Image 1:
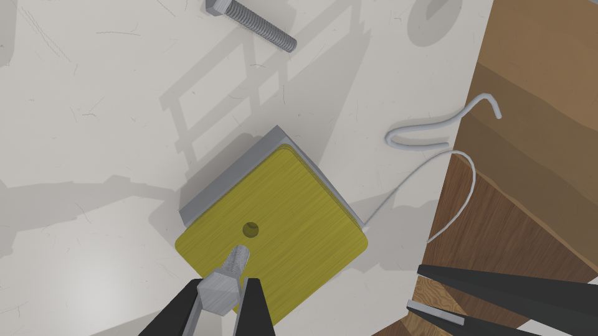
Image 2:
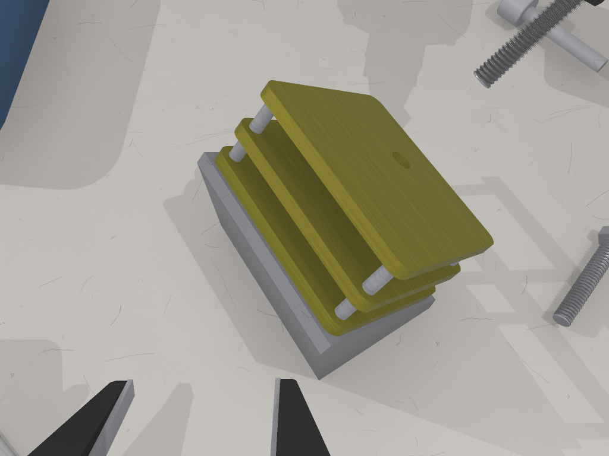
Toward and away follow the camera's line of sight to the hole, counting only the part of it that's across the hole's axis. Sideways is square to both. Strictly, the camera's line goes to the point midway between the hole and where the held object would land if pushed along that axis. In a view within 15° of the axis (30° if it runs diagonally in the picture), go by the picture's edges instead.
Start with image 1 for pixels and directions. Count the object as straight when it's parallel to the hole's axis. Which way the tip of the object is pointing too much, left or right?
It points too much to the right.
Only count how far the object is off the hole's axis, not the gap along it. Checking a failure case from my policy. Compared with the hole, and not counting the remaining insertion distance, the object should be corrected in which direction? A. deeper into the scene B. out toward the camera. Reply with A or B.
A
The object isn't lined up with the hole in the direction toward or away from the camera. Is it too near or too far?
Too near
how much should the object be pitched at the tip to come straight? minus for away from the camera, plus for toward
+5°
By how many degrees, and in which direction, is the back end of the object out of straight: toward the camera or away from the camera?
5°, toward the camera
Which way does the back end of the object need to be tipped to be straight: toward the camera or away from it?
The back end needs to be tipped away from the camera.
